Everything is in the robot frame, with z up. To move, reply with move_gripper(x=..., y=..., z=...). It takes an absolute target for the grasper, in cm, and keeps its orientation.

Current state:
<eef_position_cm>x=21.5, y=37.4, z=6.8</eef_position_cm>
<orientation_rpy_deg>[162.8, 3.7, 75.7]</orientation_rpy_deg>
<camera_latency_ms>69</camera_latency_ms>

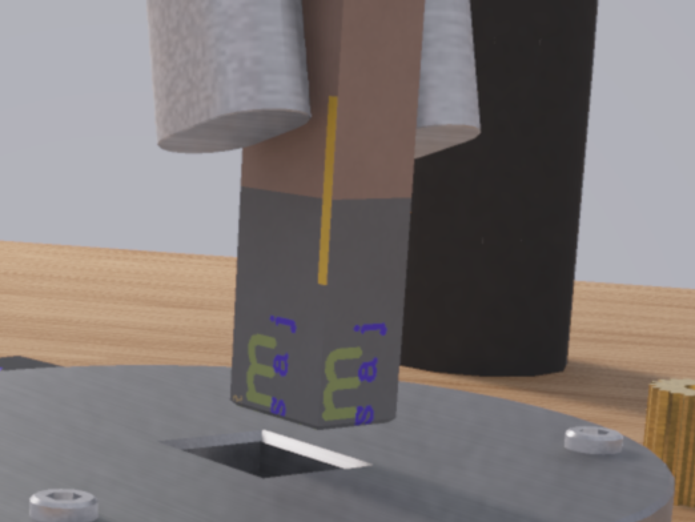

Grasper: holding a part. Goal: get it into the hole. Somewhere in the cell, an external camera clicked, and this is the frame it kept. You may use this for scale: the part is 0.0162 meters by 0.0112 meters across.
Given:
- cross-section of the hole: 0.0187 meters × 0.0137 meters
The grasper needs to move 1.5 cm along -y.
move_gripper(x=21.5, y=35.9, z=6.8)
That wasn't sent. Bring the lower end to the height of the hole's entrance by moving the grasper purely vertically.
move_gripper(x=21.5, y=37.4, z=6.3)
